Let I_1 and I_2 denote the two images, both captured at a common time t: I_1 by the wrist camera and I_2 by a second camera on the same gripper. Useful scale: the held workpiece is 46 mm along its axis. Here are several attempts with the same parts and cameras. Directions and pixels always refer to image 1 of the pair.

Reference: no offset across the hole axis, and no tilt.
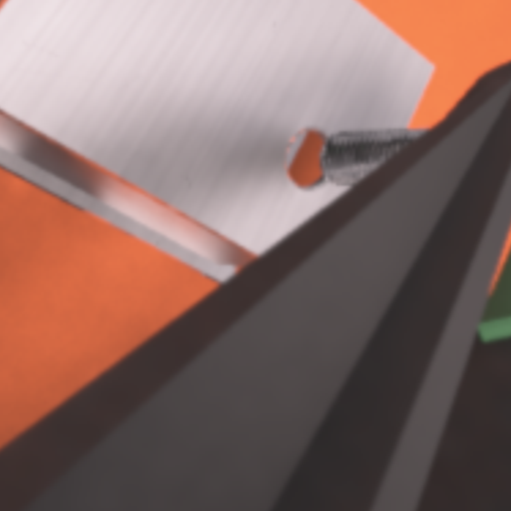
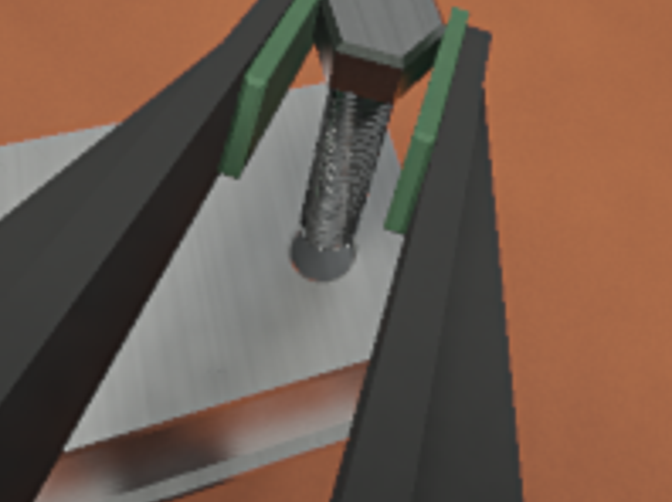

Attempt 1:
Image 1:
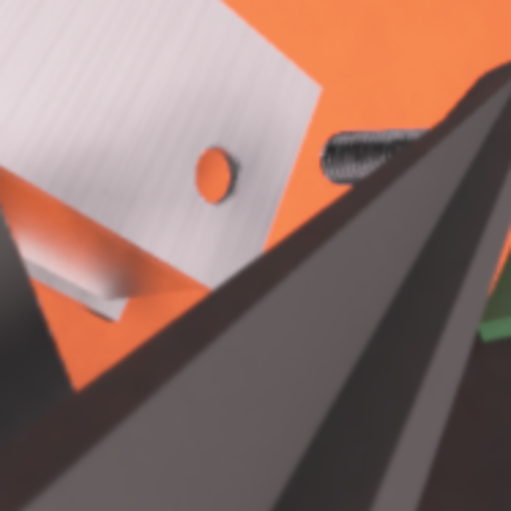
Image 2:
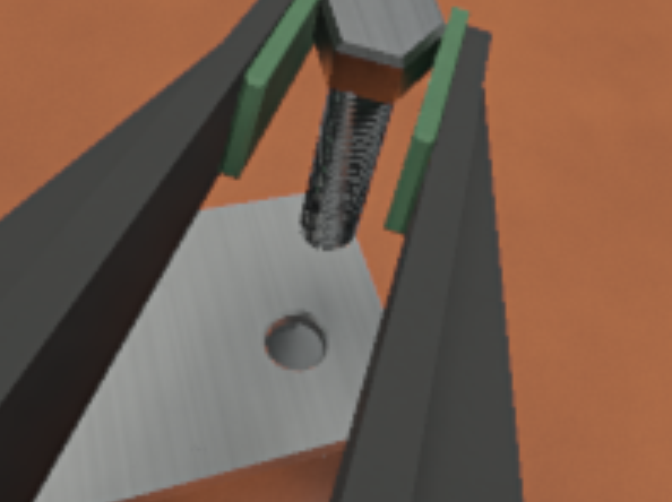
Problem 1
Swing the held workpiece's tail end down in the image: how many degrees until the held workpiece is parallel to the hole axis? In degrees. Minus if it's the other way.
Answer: -6
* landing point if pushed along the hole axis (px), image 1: (213, 180)

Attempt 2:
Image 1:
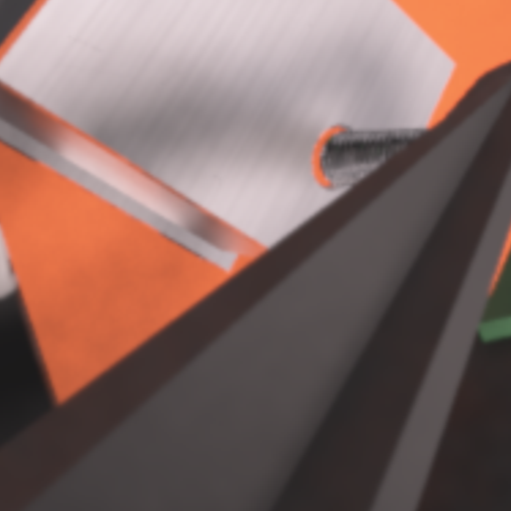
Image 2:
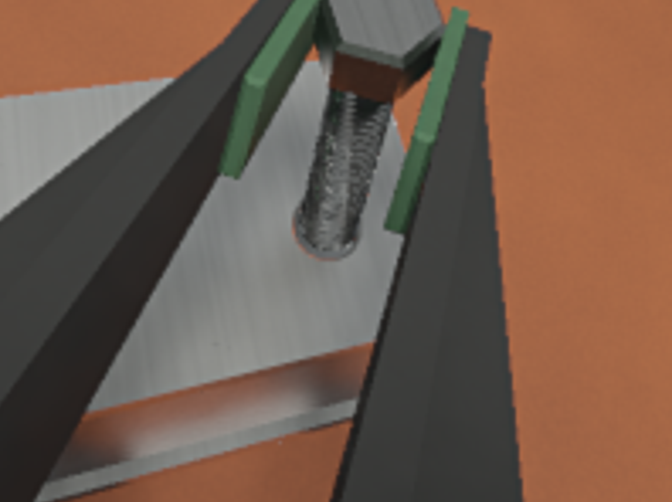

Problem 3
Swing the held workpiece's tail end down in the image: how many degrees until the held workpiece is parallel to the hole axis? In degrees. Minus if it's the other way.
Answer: 5
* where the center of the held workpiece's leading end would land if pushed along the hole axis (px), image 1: (337, 157)

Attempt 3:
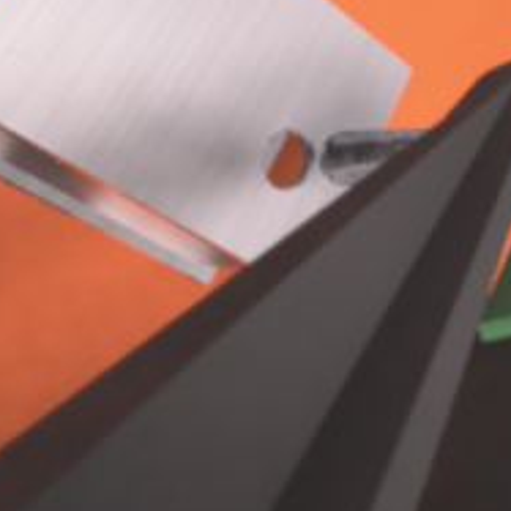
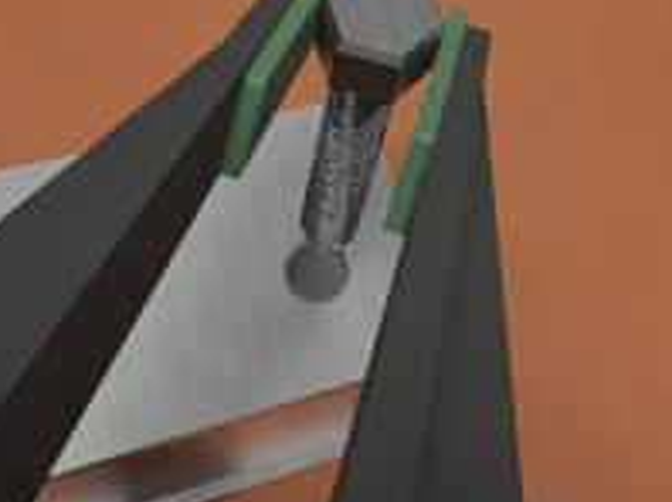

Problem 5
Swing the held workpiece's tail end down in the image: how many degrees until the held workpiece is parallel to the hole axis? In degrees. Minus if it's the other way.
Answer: 0
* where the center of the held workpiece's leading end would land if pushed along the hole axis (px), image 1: (290, 159)

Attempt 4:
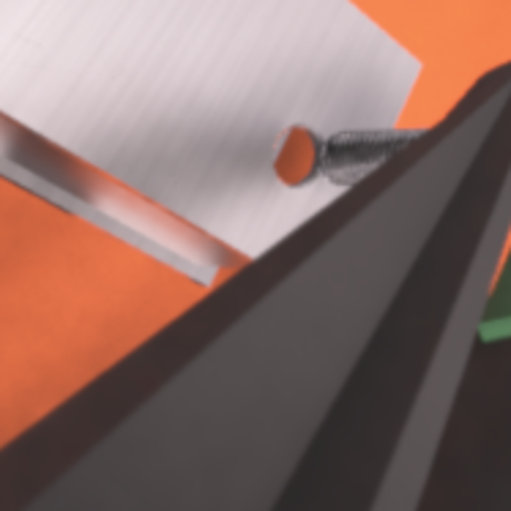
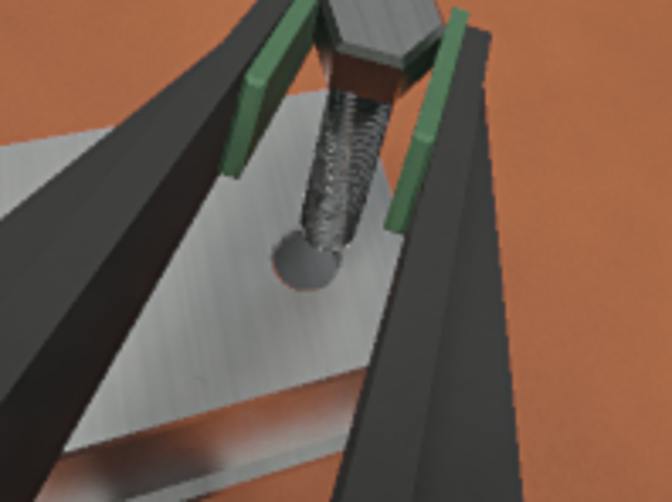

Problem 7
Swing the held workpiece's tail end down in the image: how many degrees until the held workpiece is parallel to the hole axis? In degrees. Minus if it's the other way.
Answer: 0
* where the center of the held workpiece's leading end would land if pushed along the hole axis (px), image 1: (313, 158)
